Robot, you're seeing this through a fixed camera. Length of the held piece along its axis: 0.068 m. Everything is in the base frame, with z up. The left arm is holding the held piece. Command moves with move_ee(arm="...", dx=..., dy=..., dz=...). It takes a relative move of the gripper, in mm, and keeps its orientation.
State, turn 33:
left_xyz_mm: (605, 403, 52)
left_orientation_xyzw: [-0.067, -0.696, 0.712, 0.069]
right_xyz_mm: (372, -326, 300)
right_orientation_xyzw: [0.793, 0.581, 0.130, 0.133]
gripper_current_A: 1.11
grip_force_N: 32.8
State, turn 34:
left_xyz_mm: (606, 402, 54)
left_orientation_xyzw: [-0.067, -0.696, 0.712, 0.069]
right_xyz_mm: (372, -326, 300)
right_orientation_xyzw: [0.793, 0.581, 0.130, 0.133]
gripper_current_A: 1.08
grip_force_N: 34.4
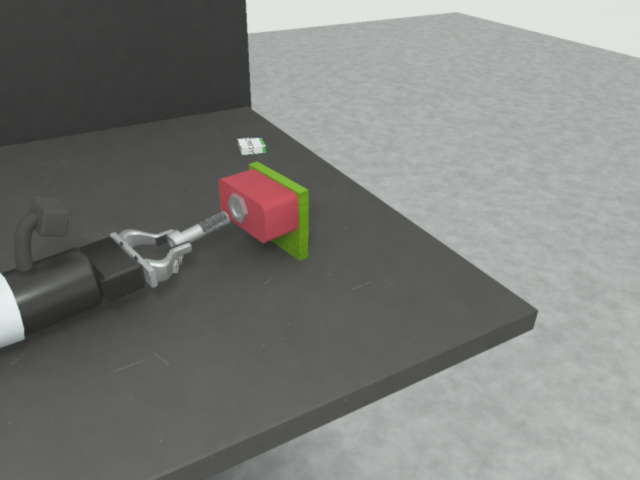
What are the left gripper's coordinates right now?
(606, 402, 54)

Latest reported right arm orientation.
[0.793, 0.581, 0.130, 0.133]

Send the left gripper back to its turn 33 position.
move_ee(arm="left", dx=-1, dy=1, dz=-2)
